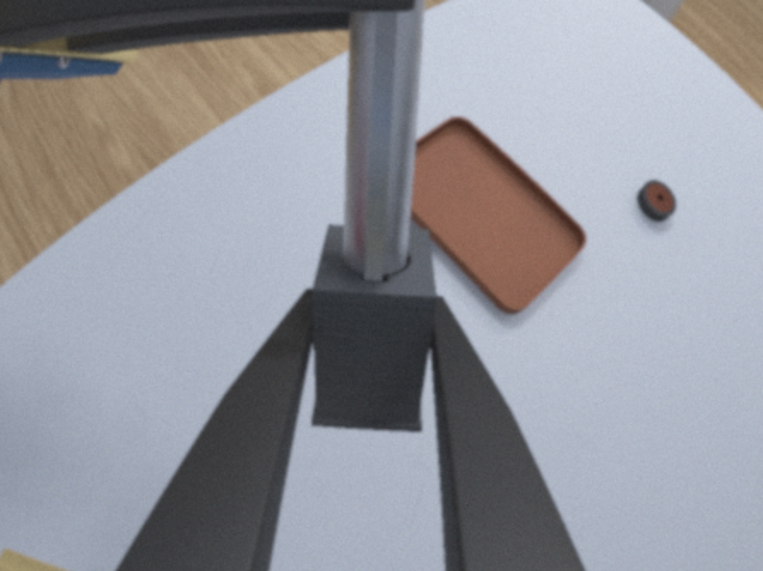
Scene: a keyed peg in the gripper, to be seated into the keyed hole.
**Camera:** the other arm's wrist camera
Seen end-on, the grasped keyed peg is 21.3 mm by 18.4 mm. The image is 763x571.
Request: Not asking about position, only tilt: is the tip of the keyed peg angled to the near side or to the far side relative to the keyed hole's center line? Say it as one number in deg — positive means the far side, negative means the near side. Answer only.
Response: -3

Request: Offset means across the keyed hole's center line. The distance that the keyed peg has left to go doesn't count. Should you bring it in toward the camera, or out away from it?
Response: Out away from it

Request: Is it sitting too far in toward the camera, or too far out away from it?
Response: Too far in toward the camera

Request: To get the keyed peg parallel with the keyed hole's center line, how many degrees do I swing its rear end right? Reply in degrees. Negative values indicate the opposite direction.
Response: 0

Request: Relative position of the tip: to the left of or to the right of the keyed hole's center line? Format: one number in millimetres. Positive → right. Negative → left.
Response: -1

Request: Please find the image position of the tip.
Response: (374, 260)

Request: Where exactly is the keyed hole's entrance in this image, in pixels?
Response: (376, 256)

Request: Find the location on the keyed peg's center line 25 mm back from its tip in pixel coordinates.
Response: (378, 178)

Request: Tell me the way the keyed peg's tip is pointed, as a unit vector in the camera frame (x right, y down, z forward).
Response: [-0.04, 0.89, 0.46]

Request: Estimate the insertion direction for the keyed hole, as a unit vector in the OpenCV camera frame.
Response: [-0.05, 0.87, 0.50]

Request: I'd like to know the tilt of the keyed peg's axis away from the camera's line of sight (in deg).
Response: 62

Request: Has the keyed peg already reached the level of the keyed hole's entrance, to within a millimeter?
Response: yes

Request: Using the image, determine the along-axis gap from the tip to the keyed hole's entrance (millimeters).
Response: 1

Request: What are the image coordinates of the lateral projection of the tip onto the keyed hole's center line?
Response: (376, 254)

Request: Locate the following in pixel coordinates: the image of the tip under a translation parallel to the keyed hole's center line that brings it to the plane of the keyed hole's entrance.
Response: (374, 262)

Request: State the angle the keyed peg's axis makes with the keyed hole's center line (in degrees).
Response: 3
